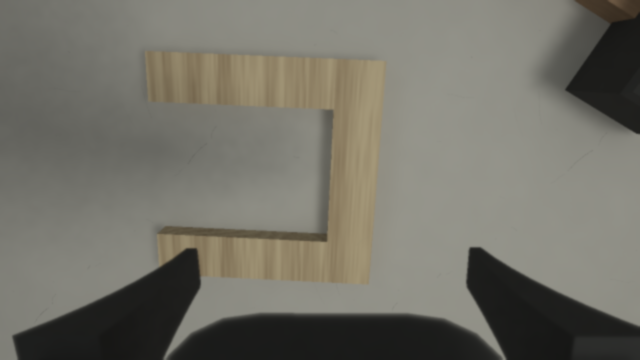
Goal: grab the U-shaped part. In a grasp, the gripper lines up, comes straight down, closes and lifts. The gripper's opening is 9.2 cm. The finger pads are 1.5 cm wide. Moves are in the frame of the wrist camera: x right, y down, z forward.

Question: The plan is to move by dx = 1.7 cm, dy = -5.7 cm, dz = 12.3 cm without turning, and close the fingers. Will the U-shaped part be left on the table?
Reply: No.

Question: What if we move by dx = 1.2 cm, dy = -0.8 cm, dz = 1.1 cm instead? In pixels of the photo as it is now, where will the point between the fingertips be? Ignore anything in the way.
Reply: (364, 239)

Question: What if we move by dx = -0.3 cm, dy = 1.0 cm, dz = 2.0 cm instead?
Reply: (323, 280)

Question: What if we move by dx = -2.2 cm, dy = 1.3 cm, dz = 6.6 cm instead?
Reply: (284, 264)

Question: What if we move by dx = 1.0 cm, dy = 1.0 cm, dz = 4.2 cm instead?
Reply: (352, 268)

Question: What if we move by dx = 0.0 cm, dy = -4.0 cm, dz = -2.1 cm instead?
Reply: (334, 144)

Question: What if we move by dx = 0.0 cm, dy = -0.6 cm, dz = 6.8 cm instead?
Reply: (328, 226)

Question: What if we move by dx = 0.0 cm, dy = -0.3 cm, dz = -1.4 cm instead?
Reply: (333, 265)

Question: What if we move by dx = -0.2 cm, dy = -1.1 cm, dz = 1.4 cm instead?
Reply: (324, 228)
